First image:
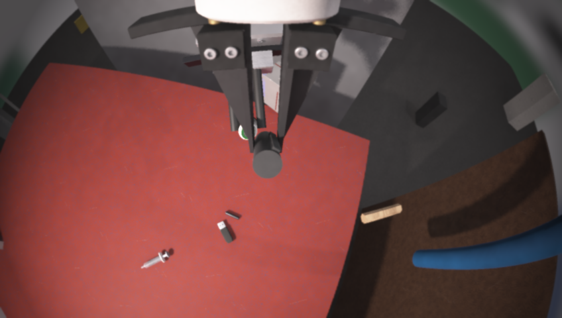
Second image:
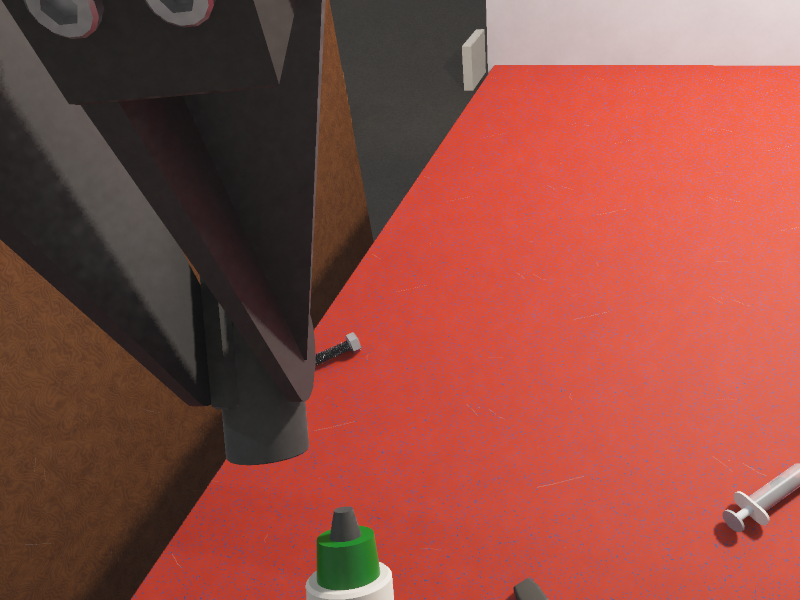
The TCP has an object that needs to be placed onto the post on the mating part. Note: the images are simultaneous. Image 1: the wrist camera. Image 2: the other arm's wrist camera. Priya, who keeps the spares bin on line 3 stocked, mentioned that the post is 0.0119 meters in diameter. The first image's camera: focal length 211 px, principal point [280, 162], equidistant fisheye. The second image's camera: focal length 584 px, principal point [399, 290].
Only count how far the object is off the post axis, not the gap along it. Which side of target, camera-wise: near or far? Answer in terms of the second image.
Far.
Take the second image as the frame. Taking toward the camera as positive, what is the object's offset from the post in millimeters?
-6.2 mm
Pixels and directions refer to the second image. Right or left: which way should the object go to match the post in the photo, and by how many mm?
Right, 13.1 mm
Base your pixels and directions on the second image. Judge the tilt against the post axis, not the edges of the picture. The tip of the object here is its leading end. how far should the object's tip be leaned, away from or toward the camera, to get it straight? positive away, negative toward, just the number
-3°
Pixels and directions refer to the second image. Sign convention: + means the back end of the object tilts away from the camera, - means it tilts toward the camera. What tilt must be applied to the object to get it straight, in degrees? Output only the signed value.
+3
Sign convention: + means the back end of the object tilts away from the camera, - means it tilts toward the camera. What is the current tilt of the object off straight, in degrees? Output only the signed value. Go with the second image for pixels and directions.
-3
